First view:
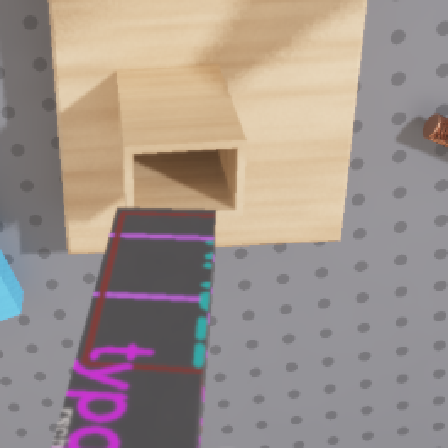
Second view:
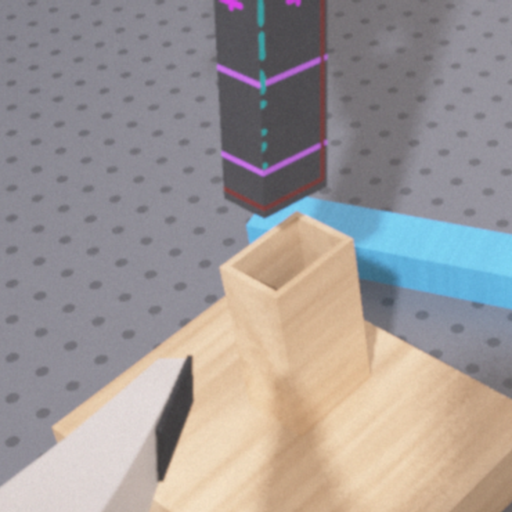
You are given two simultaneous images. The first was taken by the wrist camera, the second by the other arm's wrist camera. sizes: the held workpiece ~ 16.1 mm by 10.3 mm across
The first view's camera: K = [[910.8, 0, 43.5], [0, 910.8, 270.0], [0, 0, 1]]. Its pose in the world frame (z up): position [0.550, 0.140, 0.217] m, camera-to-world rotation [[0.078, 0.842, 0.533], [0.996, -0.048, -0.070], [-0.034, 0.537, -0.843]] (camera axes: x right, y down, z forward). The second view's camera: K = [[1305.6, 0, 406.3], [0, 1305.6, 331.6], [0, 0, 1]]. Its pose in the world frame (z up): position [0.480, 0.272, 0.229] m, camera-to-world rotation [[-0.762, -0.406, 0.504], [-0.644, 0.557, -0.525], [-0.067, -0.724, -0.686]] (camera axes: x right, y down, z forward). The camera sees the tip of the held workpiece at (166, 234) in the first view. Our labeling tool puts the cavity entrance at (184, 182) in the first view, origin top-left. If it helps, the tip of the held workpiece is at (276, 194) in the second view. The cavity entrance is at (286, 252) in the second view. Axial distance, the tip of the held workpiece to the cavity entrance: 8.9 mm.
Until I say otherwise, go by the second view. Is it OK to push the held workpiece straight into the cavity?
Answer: Not yet. Tilt the held workpiece's back end 7.1° left and 6.2° towards the camera, pivoting on its tip. Move the held workpiece 0.0062 m towards the camera. Then push it straight in.

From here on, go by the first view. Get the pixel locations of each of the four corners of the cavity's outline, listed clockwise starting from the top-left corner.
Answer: (132, 153), (237, 147), (235, 210), (134, 215)

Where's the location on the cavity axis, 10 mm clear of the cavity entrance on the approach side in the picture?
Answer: (190, 210)

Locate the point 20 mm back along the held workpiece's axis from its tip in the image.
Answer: (154, 303)

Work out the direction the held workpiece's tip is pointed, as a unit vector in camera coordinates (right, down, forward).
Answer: [0.20, -0.54, 0.82]

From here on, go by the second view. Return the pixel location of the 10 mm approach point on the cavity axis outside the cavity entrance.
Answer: (279, 209)

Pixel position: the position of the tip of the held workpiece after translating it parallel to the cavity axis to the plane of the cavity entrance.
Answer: (282, 232)

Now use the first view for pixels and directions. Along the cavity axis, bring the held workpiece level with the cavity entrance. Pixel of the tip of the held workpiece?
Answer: (162, 208)

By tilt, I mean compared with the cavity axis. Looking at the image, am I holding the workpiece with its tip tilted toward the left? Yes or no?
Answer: No

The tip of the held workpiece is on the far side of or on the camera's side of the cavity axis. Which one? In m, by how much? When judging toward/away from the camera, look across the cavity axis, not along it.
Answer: 0.0041 m to the far side

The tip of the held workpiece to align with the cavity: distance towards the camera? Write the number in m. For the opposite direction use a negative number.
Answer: 0.0041
